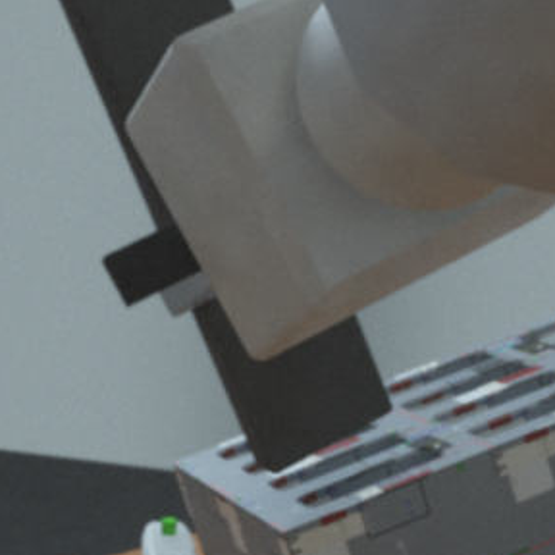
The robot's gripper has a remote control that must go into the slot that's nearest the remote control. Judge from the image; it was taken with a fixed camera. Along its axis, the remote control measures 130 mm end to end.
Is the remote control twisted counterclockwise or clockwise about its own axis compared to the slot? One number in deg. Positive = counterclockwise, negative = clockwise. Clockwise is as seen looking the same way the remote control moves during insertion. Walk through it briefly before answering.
Across its leading end, its midline runs from (267,470) to (383,407)
Matched to the slot, that would run from (265,469) to (385,408)
So it's rolled about 5° counterclockwise
Final answer: 5
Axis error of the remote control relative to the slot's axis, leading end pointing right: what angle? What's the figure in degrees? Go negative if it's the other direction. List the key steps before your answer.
Leading end at (326,439)
50 mm back along its center line: (250,255)
If it were straight, that would be at (265,245)
The difference has a component of 16.2 px left
At about 4.23 px/mm, that's 16.2 / 4.23 = 3.8 mm
Its tail end leans asin(3.8 / 50) = 4° that way, so its leading end points right
Final answer: 4
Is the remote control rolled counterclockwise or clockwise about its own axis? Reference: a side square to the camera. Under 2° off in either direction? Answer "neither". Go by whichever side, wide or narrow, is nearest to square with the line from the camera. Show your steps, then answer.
Across its leading end, its midline runs from (267,470) to (383,407)
Square to the camera, that would run from (262,465) to (389,412)
So it's rolled about 18° counterclockwise
Final answer: Counterclockwise
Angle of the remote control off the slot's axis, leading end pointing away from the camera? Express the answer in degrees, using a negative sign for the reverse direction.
6
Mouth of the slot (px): (371,476)
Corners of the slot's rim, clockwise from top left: (296,498), (427,446), (446,454), (312,508)
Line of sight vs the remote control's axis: 70°
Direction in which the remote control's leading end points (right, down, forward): [0.32, 0.89, 0.33]
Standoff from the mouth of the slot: 12.4 mm
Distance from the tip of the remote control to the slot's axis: 7.7 mm
